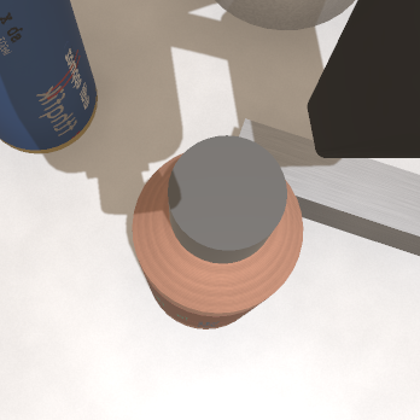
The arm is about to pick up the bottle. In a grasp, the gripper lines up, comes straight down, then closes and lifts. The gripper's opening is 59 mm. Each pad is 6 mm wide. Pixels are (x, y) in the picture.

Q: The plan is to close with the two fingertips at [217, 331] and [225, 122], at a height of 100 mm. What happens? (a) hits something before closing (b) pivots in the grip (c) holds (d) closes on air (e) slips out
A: c
